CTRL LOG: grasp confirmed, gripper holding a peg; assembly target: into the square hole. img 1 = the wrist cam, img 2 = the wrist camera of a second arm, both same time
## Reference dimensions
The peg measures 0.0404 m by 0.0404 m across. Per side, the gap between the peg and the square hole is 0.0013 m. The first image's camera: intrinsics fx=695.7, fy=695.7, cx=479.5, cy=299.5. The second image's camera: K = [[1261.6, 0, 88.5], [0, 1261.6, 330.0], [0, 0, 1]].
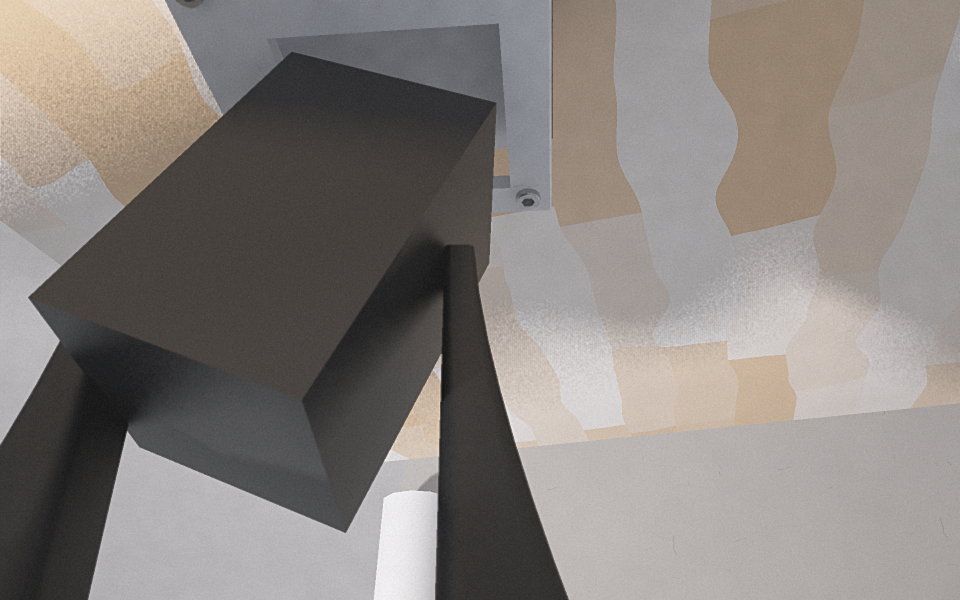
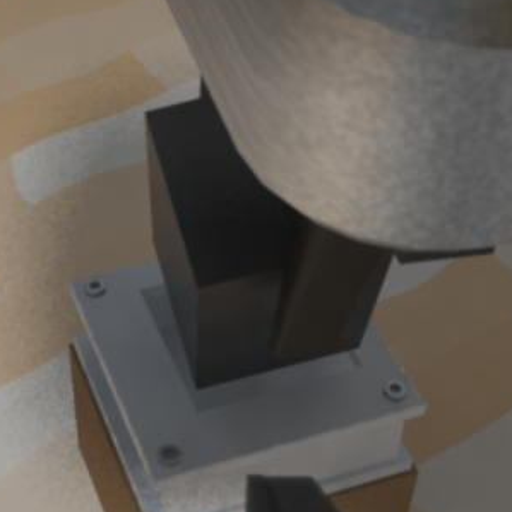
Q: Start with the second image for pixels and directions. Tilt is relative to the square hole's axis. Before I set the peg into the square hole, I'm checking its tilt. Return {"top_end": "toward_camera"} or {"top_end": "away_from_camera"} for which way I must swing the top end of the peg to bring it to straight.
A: {"top_end": "away_from_camera"}

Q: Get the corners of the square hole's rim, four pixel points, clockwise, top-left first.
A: (139, 290), (292, 250), (363, 366), (197, 412)

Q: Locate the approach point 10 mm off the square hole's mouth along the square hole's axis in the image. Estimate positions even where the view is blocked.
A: (249, 299)

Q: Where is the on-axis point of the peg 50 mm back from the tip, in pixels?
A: (265, 203)

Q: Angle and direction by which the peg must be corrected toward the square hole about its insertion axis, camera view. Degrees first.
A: 5° counterclockwise

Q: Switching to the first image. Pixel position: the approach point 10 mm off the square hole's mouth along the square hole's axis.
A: (398, 156)

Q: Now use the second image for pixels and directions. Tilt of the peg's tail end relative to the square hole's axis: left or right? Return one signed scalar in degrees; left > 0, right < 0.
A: -1

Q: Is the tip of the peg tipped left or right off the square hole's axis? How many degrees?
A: Left, 1°

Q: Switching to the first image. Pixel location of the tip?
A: (398, 165)

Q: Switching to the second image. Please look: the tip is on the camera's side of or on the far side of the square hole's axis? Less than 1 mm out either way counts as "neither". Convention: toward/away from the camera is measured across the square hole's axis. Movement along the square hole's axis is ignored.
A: neither

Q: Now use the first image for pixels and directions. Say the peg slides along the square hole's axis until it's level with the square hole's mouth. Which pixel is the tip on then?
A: (402, 125)

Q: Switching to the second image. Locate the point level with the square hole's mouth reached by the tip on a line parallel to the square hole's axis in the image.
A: (251, 325)

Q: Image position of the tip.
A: (253, 294)

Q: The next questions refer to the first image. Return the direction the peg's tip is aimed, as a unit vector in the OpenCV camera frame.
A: [0.37, -0.71, 0.60]

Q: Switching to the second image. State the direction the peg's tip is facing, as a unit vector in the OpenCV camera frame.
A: [0.07, 0.35, 0.93]

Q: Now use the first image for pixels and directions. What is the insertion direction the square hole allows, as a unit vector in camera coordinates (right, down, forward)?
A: [0.02, -0.83, 0.56]

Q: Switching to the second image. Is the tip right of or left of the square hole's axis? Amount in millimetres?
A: Right, 1 mm

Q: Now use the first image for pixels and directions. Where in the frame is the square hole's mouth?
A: (402, 121)

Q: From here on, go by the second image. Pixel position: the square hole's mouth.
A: (247, 326)

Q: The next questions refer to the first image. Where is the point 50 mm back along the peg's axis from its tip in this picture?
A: (258, 355)
